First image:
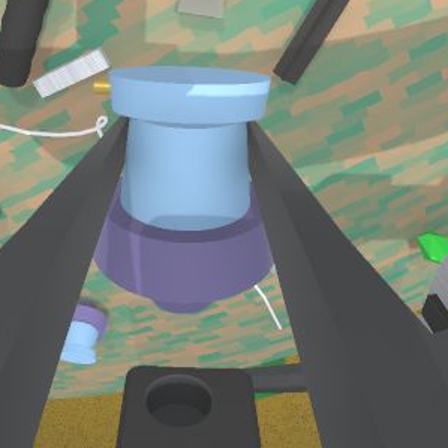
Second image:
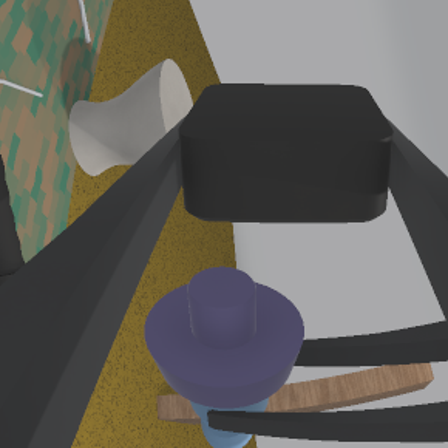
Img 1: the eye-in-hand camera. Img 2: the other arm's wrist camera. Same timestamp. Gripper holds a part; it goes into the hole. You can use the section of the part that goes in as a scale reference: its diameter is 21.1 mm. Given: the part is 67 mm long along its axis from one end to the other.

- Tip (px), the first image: (182, 292)
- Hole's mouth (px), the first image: (179, 399)
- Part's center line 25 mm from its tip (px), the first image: (184, 222)
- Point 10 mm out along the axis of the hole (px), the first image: (179, 381)
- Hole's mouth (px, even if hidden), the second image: (262, 176)
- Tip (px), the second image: (221, 286)
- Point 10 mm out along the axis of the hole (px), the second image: (263, 209)
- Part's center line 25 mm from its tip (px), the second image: (224, 341)
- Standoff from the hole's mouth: 38 mm
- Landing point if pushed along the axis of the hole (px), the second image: (213, 175)
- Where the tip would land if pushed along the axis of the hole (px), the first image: (179, 371)

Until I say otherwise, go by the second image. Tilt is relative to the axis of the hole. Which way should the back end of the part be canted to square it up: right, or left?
It should be canted right.

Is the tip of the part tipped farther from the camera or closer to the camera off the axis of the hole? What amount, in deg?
1° closer
